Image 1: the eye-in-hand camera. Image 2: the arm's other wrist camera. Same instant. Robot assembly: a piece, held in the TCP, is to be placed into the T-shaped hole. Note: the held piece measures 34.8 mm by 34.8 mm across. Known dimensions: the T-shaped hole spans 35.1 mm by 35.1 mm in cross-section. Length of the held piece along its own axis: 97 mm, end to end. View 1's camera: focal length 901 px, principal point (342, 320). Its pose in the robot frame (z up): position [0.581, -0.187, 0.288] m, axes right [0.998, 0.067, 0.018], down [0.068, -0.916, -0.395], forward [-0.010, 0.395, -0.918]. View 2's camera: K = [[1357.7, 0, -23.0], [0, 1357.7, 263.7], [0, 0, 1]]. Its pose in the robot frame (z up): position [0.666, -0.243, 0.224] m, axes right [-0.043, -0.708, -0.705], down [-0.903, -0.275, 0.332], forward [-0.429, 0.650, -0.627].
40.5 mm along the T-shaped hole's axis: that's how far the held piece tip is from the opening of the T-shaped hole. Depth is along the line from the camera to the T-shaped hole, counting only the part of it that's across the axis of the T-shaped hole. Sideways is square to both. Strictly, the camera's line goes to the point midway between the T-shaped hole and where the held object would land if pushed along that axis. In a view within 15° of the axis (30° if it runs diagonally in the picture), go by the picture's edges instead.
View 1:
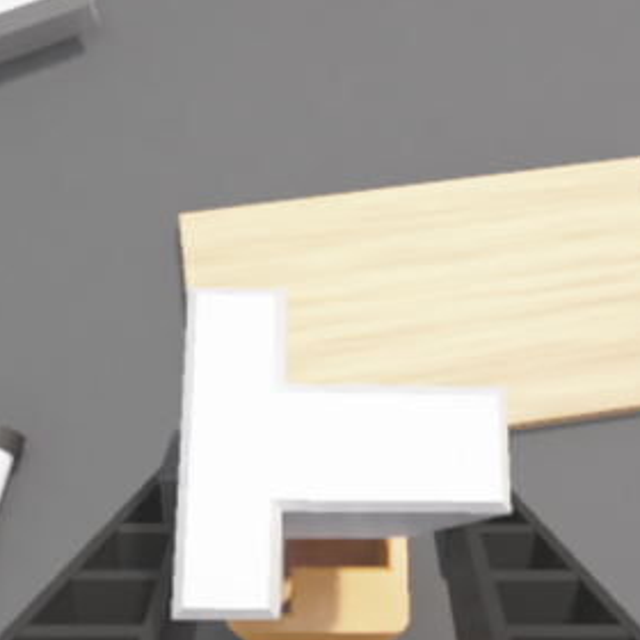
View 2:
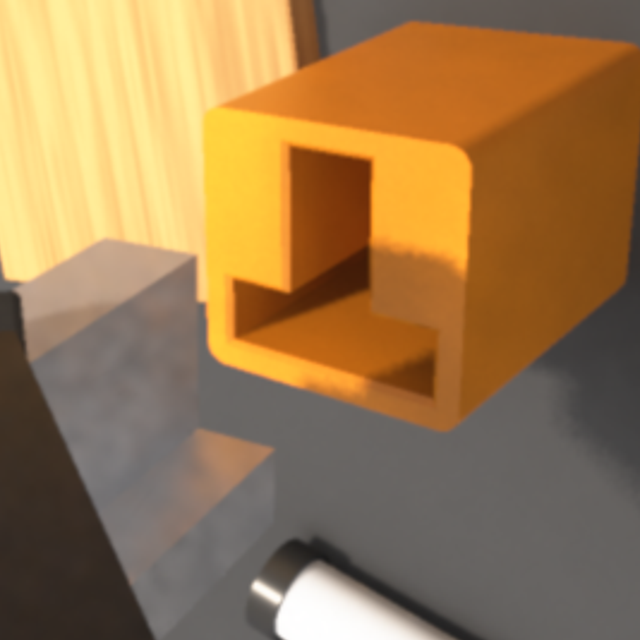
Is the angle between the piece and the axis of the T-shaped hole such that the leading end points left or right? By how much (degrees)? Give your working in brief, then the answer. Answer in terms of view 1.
Leading end at (317, 505)
50 mm back along its center line: (327, 484)
If it were straight, that would be at (314, 439)
The difference has a component of 13.4 px right
At about 6.4 px/mm, that's 13.4 / 6.4 = 2.1 mm
Its rear end leans asin(2.1 / 50) = 2° that way, so its leading end points left
So: 2° left

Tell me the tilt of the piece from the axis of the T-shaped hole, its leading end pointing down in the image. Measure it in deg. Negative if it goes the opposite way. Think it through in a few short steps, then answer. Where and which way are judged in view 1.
Leading end at (317, 505)
50 mm back along its center line: (327, 484)
If it were straight, that would be at (314, 439)
The difference has a component of 43.8 px down in the image
At about 6.27 px/mm, that's 43.8 / 6.27 = 7.0 mm
Its rear end leans asin(7.0 / 50) = 8° that way, so its leading end points up in the image
So: -8

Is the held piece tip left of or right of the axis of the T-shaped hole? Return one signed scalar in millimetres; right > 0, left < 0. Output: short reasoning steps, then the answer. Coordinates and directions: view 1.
Leading end at (317, 505), T-shaped hole at (317, 539)
Gap along the axis ≈ 40.5 mm
Pushed straight in, it lands at (318, 538)
Its miss has a component of 0.5 px right
Scale that way ≈ 4.0 px/mm
Offset = 0.5 / 4.0 = 0.1 mm
So: 0.1

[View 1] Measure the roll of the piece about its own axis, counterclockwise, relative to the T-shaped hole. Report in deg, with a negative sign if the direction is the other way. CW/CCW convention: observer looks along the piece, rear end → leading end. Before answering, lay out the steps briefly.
Across its leading end, its midline runs from (239, 504) to (394, 505)
Matched to the T-shaped hole, that would run from (239, 504) to (394, 505)
So it's rolled about 0°
So: 0

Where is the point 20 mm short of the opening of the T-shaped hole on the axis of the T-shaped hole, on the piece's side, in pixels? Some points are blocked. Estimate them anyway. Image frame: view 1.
(317, 524)

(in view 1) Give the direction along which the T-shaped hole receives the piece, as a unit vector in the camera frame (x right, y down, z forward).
[-0.02, 0.40, 0.92]

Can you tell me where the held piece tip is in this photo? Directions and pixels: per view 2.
(157, 367)

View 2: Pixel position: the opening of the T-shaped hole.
(325, 265)

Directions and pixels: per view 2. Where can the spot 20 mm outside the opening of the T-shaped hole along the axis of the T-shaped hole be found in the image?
(248, 312)

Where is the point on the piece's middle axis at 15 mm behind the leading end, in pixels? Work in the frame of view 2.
(95, 412)

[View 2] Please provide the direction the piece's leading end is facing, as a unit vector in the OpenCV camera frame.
[0.60, -0.32, 0.73]

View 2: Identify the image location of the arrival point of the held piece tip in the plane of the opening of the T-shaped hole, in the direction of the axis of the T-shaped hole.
(325, 264)
